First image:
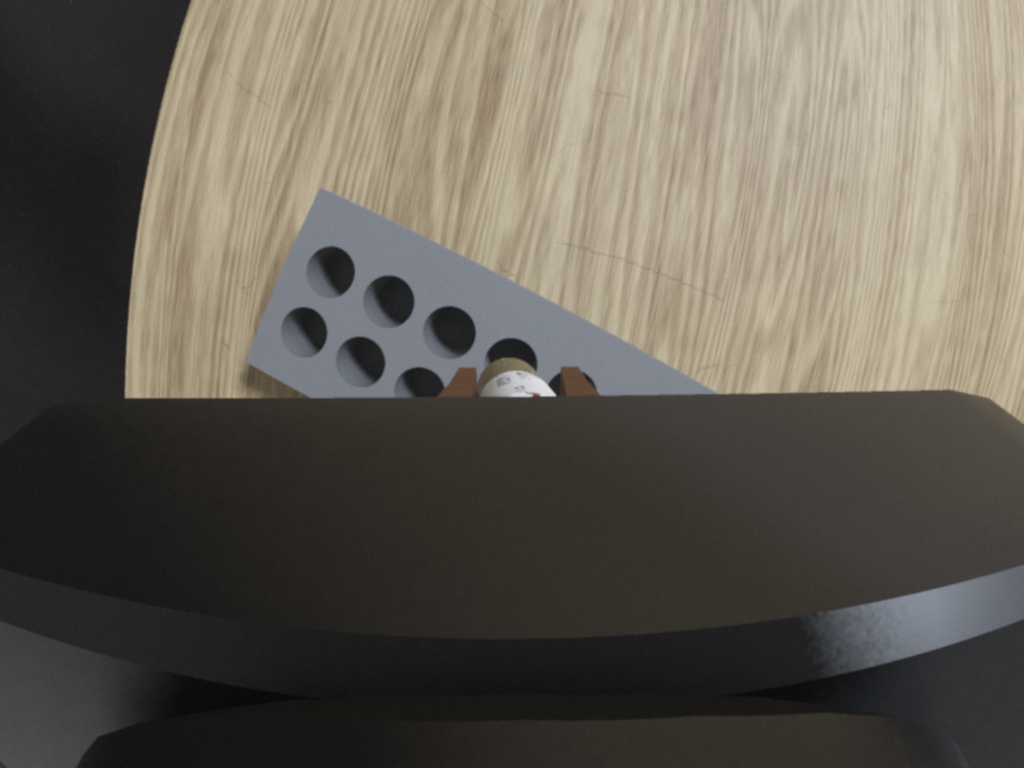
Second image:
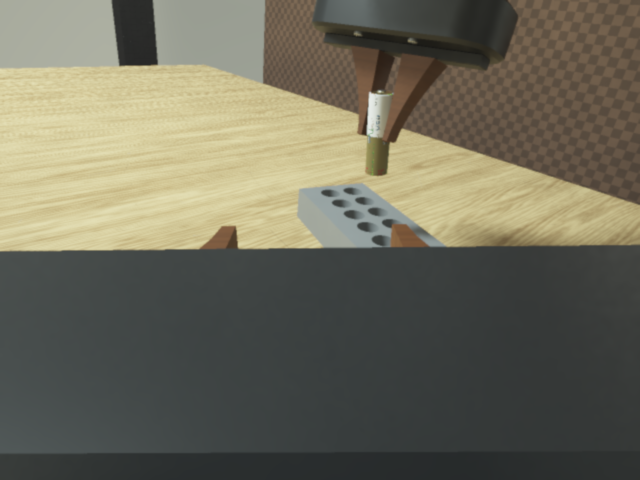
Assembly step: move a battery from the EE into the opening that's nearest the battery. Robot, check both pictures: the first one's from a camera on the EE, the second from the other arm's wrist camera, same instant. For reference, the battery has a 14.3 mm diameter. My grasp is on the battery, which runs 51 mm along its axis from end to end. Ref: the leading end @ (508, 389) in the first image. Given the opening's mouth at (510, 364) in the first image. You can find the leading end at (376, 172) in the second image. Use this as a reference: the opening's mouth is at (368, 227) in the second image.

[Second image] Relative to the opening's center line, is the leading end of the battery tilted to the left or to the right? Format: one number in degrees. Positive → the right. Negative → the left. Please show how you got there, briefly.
Leading end at (376, 172)
50 mm back along its center line: (381, 92)
If it were straight, that would be at (389, 92)
The difference has a component of 7.3 px to the left
At about 1.7 px/mm, that's 7.3 / 1.7 = 4.3 mm
Its back end leans asin(4.3 / 50) = 5° that way, so its leading end points to the right
So: 5

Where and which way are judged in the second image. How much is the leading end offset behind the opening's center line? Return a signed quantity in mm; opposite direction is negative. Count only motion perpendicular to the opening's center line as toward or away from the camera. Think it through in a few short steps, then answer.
Leading end at (376, 172), opening at (368, 227)
Gap along the axis ≈ 39.8 mm
Pushed straight in, it lands at (367, 227)
Its miss has a component of 0.4 px toward the viewer
Scale that way ≈ 0.64 px/mm
Offset = 0.4 / 0.64 = 0.6 mm
So: -0.6
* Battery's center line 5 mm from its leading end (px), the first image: (510, 393)
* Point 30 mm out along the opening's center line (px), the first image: (509, 384)
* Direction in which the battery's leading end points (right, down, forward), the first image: [-0.06, -0.14, 0.99]
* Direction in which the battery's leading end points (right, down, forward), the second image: [0.01, 0.88, 0.48]
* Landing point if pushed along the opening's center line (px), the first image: (511, 361)

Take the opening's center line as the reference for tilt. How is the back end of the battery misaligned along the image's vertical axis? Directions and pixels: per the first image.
Tilted up

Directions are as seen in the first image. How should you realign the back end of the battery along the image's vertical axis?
Tilt it down
